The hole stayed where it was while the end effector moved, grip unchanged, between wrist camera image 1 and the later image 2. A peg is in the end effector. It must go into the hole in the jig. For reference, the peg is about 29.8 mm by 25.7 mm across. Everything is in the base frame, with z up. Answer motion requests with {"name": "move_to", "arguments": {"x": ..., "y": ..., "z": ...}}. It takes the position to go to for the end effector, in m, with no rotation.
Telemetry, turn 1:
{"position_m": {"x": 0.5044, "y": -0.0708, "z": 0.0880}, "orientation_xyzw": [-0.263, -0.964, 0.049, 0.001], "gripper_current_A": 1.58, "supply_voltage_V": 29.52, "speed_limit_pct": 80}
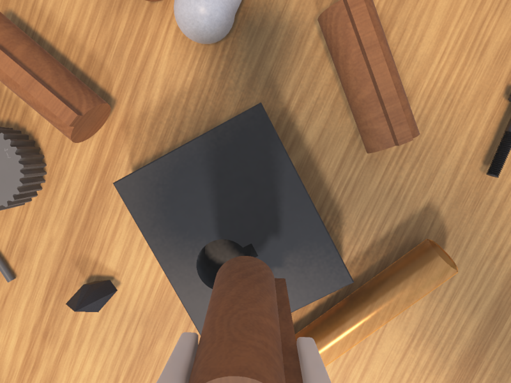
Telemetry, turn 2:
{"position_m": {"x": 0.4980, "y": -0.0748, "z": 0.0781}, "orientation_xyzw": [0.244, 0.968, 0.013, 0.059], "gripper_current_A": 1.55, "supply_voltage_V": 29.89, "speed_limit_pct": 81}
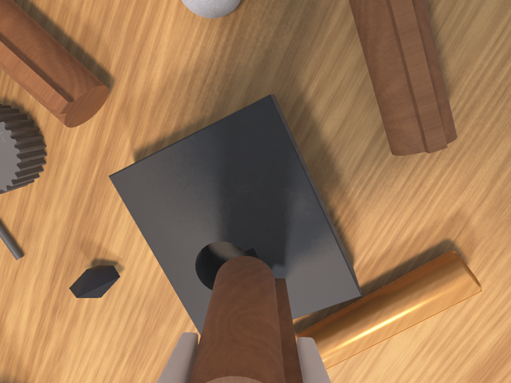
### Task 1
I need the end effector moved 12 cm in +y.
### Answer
{"name": "move_to", "arguments": {"x": 0.4980, "y": 0.0452, "z": 0.0781}}
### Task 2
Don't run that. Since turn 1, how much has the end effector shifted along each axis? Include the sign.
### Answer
{"x": -0.0064, "y": -0.0040, "z": -0.0099}
